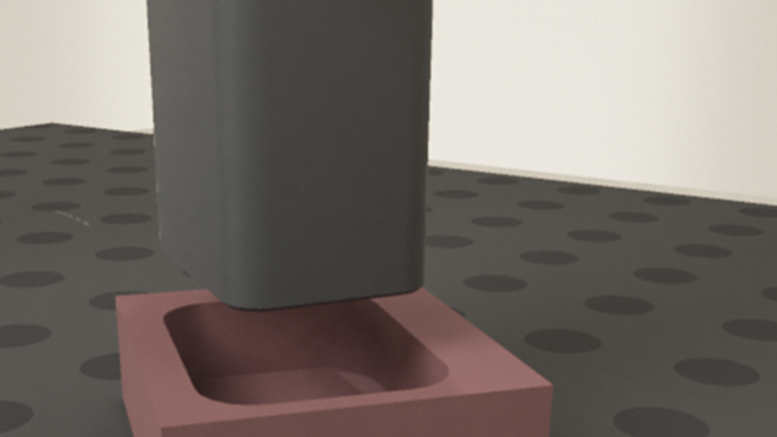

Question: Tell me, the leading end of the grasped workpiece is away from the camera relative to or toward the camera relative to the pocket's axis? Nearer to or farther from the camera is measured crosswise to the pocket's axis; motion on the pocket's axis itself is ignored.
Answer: Away
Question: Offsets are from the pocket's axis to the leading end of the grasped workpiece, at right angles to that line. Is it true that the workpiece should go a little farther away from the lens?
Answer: No
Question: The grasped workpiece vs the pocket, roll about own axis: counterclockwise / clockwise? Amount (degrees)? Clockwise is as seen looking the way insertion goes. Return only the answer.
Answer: Counterclockwise, 7.6 degrees
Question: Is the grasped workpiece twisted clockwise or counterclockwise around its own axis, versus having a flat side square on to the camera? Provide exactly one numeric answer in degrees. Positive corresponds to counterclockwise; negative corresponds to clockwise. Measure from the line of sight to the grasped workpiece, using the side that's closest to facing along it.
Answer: 21.0
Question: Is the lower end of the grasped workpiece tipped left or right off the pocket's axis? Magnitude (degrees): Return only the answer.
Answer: 0.0 degrees
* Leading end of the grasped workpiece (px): (285, 268)
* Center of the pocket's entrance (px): (296, 341)
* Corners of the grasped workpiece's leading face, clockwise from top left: (157, 247), (320, 232), (431, 291), (238, 315)
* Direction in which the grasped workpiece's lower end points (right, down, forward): [-0.01, 0.93, 0.36]
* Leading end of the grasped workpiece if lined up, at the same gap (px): (295, 279)
